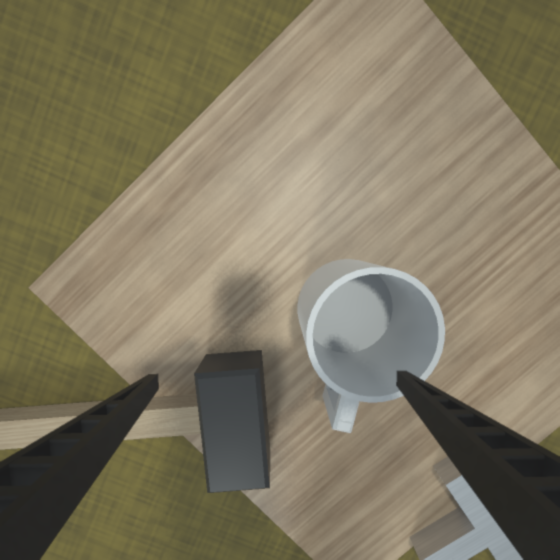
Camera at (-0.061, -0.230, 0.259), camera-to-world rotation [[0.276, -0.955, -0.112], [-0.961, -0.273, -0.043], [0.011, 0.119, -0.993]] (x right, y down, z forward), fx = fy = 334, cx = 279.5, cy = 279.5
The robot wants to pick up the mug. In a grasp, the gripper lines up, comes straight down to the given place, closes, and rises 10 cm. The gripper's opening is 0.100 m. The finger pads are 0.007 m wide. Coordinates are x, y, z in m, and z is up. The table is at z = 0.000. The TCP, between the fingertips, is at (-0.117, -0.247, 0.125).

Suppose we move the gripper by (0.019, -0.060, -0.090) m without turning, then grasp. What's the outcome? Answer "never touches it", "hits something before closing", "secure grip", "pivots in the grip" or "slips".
secure grip

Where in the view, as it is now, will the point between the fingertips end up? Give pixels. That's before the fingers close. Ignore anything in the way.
(367, 323)

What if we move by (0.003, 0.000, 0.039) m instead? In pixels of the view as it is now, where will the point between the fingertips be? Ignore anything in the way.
(281, 423)

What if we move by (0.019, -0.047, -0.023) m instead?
(380, 349)

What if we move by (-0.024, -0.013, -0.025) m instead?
(289, 410)

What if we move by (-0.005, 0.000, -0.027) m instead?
(275, 365)

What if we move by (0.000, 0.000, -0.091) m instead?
(277, 324)

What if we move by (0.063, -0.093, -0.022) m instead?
(501, 290)

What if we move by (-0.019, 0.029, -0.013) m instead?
(206, 389)

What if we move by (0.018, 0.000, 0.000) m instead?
(289, 339)
